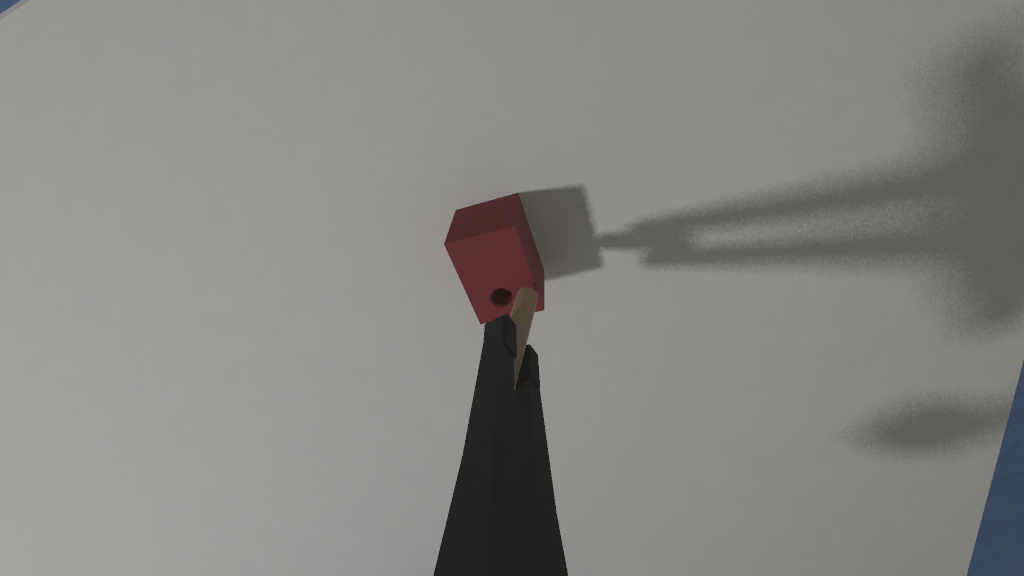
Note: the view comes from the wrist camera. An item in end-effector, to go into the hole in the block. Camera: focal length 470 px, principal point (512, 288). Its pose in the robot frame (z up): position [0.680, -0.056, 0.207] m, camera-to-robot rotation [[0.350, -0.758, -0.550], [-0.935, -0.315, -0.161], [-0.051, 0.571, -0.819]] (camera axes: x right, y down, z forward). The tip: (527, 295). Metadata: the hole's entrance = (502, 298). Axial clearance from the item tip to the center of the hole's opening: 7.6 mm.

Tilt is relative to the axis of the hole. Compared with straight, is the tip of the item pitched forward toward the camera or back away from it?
The tip is pitched forward toward the camera.

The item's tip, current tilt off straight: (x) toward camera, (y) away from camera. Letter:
x

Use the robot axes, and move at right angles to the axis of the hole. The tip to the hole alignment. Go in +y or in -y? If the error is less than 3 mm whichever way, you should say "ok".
+y

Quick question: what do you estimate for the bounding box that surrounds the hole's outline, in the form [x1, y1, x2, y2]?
[491, 289, 512, 306]

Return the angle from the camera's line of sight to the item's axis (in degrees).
44 degrees

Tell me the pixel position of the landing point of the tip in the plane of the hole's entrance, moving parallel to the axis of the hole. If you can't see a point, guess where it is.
(528, 284)

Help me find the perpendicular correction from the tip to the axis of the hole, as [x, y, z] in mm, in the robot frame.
[-10.5, 7.5, 0.0]

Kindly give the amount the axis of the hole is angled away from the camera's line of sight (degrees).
36 degrees

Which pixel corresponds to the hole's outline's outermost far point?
(501, 306)

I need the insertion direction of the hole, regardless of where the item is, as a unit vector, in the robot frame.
[0.00, 0.00, -1.00]

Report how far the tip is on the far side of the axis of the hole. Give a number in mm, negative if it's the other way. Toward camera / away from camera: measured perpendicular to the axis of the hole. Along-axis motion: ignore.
-7.9

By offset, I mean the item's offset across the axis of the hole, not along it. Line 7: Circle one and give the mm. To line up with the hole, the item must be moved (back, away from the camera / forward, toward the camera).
Back, away from the camera, 7.9 mm

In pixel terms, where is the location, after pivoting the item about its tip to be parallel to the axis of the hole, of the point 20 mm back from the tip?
(526, 327)

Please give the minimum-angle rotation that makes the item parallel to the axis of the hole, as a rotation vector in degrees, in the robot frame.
[6, 10, 0]

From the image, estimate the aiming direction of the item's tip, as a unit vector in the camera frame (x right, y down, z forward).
[0.21, -0.65, 0.73]

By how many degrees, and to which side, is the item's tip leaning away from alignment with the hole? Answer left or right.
9 degrees, right

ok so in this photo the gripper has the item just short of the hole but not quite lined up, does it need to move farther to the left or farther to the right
farther to the left

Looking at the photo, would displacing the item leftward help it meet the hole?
Yes

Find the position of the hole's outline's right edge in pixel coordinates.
(512, 299)

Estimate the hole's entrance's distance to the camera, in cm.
19.8 cm
